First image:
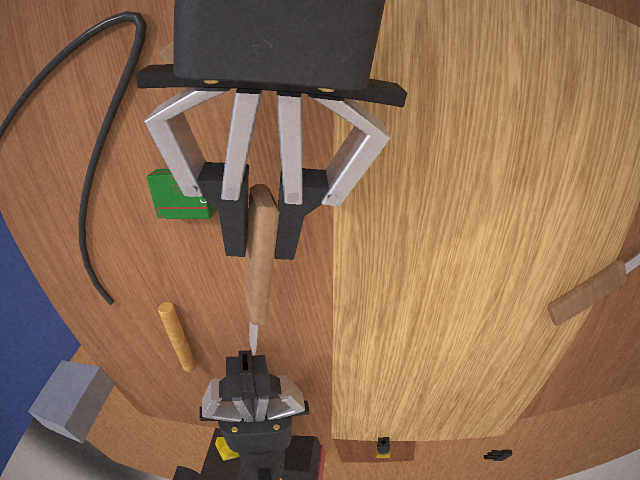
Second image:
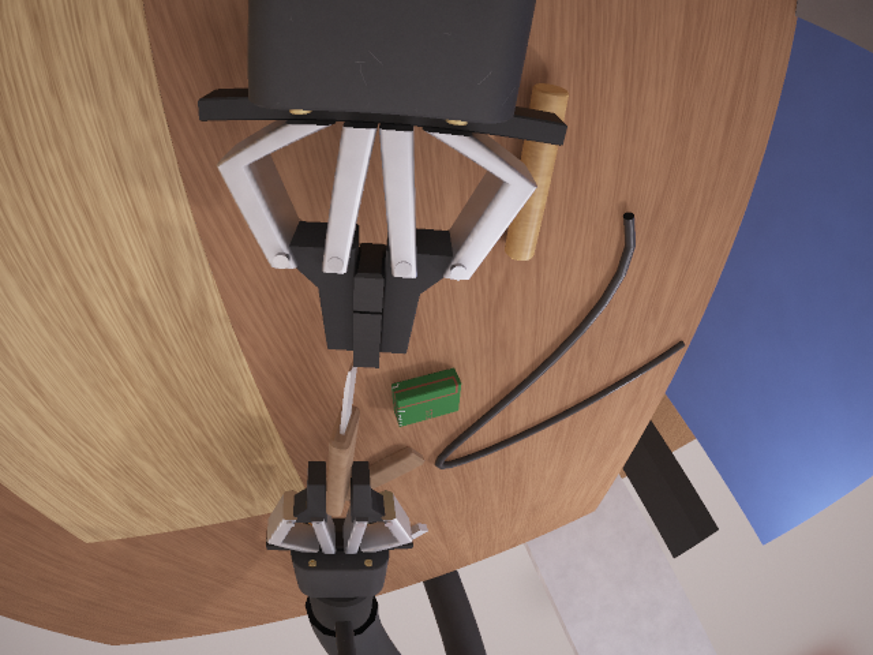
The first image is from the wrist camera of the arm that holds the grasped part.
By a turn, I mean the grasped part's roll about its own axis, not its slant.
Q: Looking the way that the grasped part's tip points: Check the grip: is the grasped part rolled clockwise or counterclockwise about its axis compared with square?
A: counterclockwise
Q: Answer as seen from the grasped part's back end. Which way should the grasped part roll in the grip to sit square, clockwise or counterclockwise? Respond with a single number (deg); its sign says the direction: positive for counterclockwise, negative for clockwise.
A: -16
